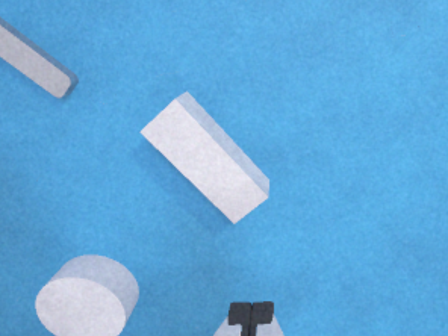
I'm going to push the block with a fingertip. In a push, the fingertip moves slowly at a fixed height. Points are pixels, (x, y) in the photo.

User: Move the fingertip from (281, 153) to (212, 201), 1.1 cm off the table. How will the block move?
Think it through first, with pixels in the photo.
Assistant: In the photo, it goes mostly left.
The center of mass is at (211, 158).
The push's line passes below the center of mass.
Pushing left, below the center of mass, turns it clockwise.
Answer: It slides, and turns clockwise by about 55° (seen from above).
